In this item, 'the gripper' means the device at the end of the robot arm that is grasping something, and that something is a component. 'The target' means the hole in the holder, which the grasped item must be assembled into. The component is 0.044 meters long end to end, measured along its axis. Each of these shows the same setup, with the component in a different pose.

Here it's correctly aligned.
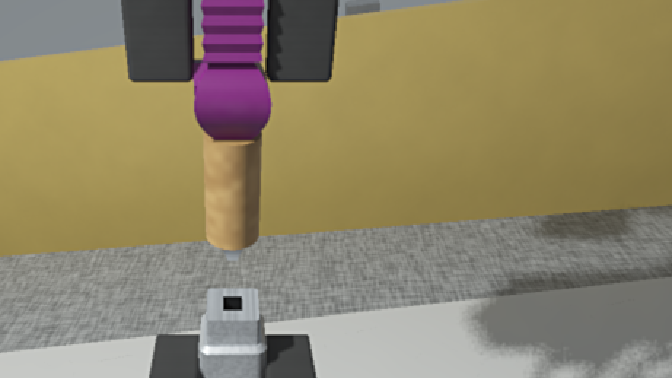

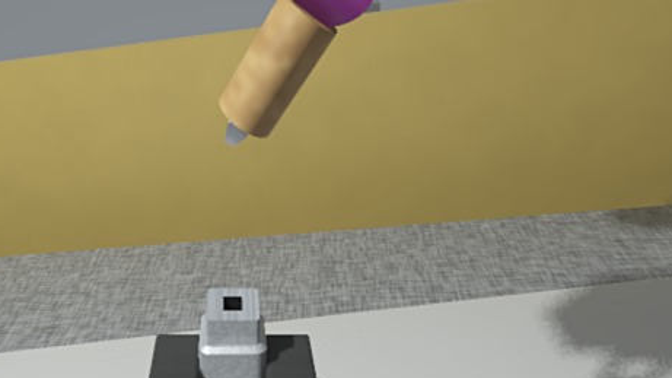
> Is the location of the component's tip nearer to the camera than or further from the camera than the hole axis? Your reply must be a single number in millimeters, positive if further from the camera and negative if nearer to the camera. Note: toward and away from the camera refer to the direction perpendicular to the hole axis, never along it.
1.2
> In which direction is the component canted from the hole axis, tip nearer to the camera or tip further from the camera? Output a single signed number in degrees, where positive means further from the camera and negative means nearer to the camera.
6
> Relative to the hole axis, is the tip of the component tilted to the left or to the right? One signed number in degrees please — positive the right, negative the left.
-32
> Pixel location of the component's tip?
x=229, y=141
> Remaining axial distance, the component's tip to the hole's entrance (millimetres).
30.3 mm

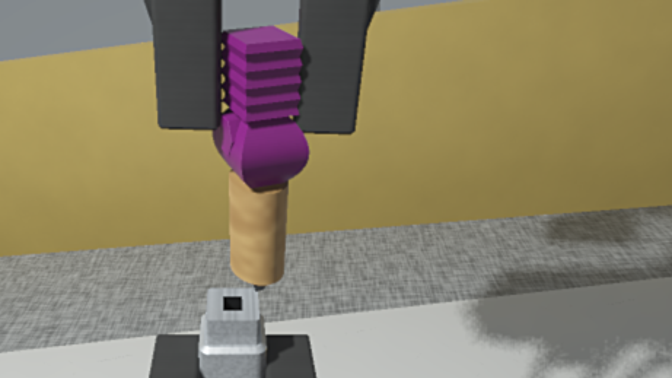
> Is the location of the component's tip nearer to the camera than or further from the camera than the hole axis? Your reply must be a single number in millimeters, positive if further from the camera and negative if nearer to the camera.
1.5
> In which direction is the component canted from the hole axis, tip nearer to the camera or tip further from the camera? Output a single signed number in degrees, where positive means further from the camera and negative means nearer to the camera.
4
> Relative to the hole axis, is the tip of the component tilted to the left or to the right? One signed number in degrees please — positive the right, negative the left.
1
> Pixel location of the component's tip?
x=256, y=288
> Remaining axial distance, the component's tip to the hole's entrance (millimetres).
2.7 mm

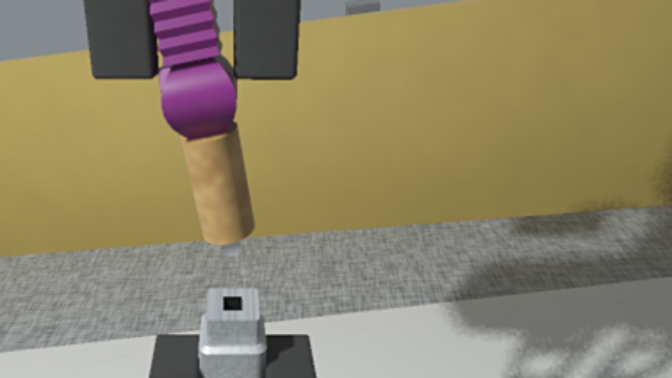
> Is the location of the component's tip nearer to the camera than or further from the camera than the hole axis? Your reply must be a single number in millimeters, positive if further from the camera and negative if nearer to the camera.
1.6
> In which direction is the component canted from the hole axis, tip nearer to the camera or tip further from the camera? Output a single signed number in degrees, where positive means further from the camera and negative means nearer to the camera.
-2
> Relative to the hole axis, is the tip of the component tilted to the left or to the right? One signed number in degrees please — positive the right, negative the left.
11
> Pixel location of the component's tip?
x=233, y=253
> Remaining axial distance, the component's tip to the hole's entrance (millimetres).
10.0 mm

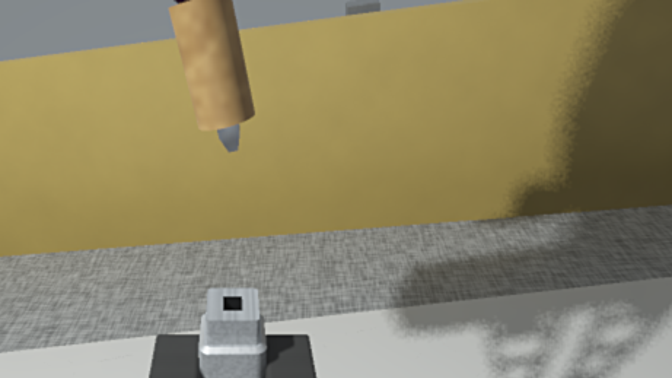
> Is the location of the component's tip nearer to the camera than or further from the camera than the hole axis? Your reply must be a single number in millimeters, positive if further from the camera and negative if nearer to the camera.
2.6
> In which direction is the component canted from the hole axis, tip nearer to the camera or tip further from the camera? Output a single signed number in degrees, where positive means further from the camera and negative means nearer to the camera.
-6
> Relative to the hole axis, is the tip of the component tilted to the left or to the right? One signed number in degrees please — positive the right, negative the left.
13
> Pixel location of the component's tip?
x=233, y=150
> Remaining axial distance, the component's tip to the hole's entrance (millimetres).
28.5 mm

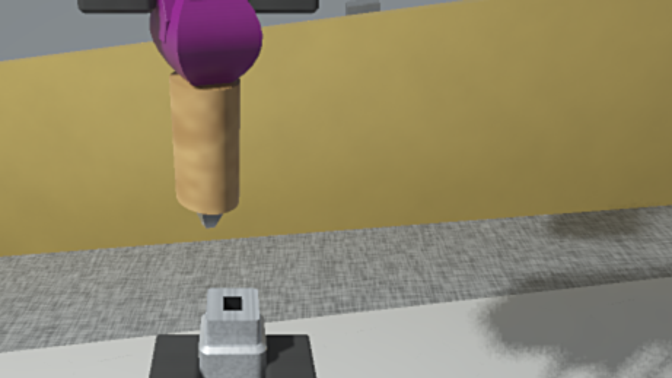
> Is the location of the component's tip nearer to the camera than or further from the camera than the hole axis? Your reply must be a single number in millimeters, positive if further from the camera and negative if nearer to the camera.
-7.5
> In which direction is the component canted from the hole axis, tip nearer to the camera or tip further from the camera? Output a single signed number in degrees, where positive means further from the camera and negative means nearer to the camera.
2
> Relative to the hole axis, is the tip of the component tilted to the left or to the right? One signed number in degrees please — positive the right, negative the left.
0
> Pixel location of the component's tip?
x=208, y=224
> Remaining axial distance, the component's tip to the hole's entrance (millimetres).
19.6 mm
